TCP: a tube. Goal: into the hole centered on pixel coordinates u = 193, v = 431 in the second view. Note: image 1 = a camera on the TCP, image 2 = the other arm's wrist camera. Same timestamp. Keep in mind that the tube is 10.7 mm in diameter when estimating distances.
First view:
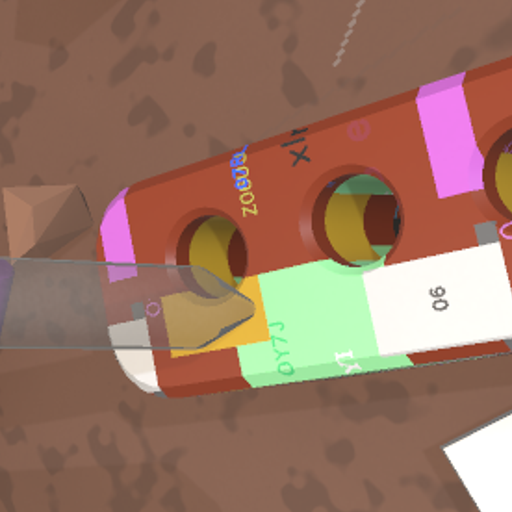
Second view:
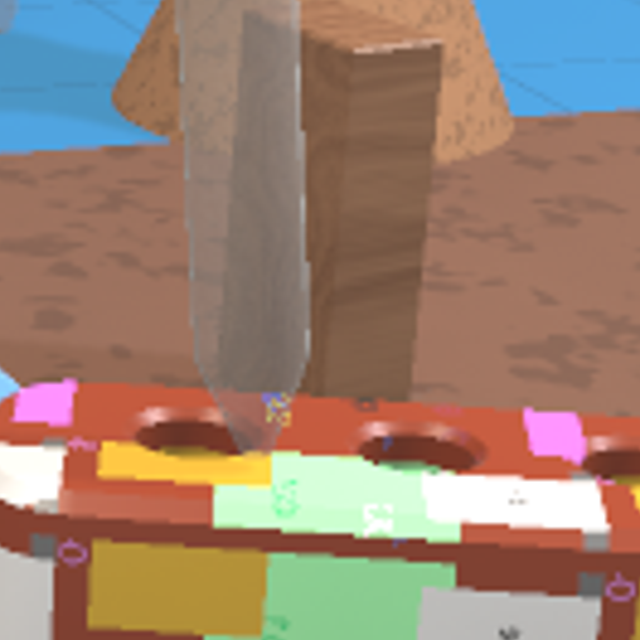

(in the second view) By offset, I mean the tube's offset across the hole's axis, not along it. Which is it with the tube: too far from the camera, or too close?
Too close to the camera, 8 mm.
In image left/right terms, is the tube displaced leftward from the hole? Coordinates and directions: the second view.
No
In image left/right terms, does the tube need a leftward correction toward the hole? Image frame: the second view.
Yes
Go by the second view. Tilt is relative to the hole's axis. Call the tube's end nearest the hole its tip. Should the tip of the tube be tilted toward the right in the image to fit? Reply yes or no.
no
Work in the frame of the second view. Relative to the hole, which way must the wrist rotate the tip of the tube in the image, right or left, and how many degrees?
Left, 7 degrees
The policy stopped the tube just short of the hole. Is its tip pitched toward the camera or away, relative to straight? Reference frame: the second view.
Its tip is pitched toward the camera.
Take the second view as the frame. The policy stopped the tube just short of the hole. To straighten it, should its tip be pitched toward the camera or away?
Its tip should be pitched away from the camera.
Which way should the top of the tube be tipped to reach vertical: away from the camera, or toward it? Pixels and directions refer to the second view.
toward
